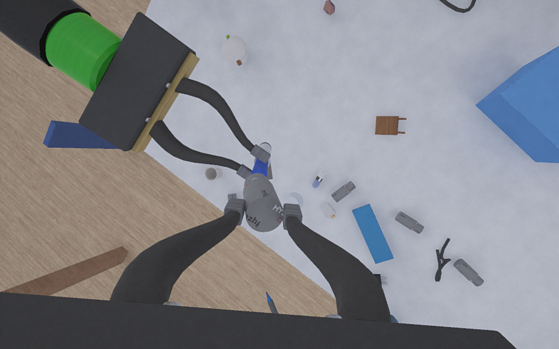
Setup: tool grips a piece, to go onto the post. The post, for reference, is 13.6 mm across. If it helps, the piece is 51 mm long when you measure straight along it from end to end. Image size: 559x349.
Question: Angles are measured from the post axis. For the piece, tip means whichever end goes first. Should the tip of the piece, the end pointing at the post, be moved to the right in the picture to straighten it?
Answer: Yes
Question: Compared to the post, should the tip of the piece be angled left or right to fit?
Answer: Right.
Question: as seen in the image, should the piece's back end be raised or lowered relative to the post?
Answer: it should be raised.
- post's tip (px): [258, 176]
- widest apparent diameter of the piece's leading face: 25 px
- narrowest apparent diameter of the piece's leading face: 24 px
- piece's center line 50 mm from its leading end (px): [264, 214]
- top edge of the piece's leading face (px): [256, 173]
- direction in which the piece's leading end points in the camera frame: [-0.17, -0.30, 0.94]
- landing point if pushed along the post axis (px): [258, 175]
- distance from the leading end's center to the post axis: 0.7 mm
